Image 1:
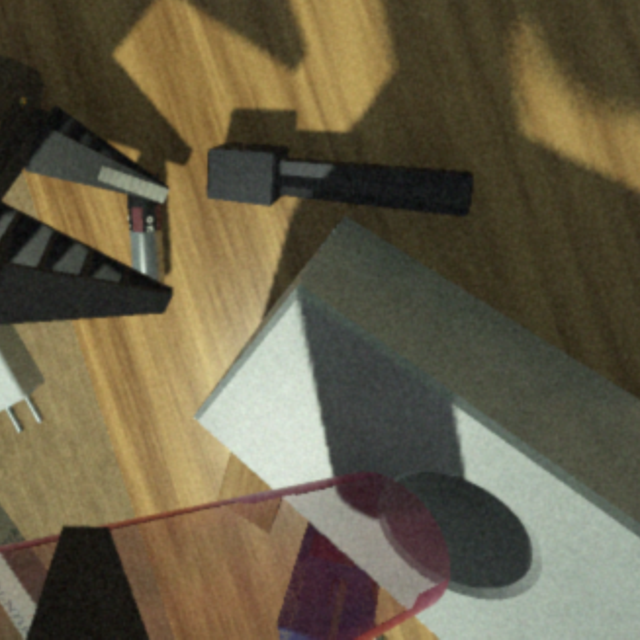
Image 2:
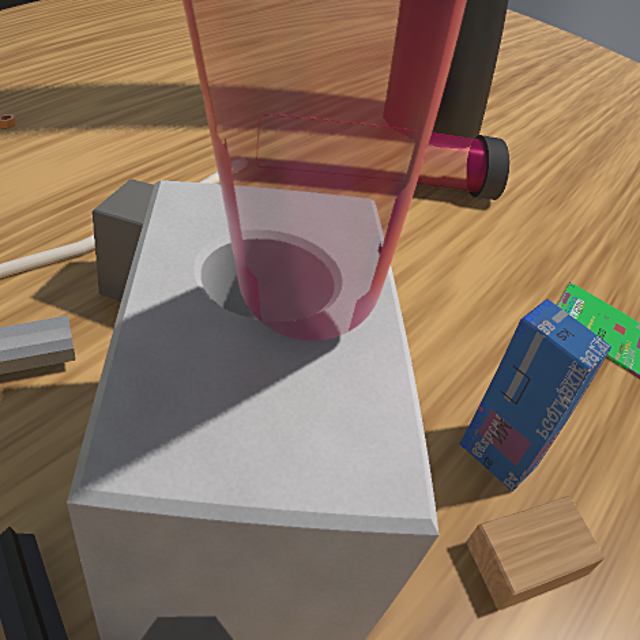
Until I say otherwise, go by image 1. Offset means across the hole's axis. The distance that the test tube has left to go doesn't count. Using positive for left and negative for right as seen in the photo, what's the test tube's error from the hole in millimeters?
+13.0 mm
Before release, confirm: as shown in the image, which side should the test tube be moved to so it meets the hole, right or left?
Right
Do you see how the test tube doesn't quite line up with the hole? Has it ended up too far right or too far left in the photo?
It's ended up too far left.
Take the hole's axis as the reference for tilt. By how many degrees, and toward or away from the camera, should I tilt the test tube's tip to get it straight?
21 degrees, toward the camera.
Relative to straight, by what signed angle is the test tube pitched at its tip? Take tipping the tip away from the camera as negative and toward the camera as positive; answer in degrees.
-21°
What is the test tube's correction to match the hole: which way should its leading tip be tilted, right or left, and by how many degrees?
Left, 20 degrees
